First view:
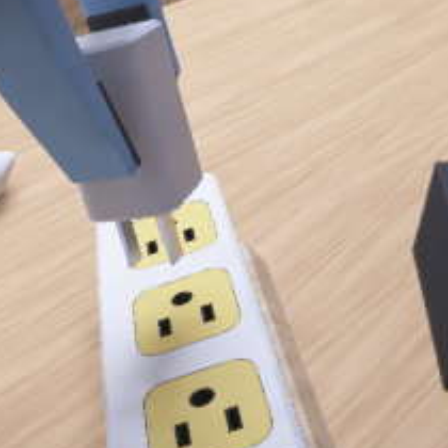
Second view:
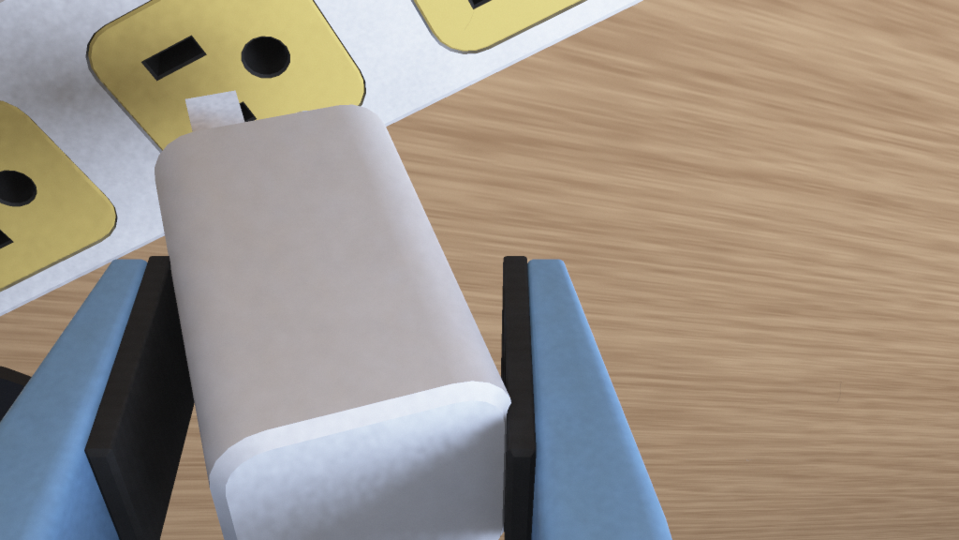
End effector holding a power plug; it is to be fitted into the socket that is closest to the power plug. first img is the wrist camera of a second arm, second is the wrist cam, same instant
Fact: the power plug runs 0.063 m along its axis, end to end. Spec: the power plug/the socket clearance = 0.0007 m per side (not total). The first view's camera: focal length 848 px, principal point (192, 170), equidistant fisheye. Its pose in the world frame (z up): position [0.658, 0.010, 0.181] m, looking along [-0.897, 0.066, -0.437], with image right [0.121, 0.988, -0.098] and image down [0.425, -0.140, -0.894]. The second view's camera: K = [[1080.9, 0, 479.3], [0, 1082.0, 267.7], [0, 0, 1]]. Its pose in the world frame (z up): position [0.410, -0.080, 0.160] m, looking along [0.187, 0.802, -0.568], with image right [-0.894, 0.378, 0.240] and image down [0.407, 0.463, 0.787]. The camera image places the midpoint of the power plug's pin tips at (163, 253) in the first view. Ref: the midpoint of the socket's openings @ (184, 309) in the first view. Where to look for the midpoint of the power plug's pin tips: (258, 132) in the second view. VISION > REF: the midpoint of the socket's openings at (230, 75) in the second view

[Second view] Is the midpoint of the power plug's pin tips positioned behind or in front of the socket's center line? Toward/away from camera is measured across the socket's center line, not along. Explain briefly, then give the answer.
The second view: tip at (258, 132), socket at (230, 75)
The first view: tip at (163, 253), socket at (184, 309)
Let g be the gap along the axis, d the offset away from the second view's camera, and s the offset to the right in the second view
s ≈ 3.8 mm
In the second view it looks 7.1 mm out along the axis: 0.53 g + 0.85 d - 0.02 s = 7.1
In the first view it looks 16.6 mm out along the axis: 0.82 g - 0.37 d + 0.43 s = 16.6
Solving: g = 17.2 mm, d = -2.3 mm
Final answer: in front

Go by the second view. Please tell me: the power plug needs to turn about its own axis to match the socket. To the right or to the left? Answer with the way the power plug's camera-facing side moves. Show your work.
Across its tip, its midline runs from (195, 143) to (319, 120)
Matched to the socket, that would run from (206, 164) to (311, 99)
So it's rolled about 25° to the right
Final answer: left

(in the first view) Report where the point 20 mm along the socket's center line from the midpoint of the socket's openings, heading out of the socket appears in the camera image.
(161, 254)

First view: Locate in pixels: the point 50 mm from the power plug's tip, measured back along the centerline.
(113, 83)

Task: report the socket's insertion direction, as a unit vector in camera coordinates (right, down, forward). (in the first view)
[0.31, 0.84, 0.44]

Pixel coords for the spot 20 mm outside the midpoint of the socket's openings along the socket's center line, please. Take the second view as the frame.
(228, 158)

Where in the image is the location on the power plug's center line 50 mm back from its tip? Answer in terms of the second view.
(344, 411)

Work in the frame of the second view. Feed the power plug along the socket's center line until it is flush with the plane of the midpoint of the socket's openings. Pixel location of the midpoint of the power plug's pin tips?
(257, 62)

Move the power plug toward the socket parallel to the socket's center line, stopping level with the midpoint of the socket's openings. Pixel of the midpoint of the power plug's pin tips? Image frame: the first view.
(183, 300)
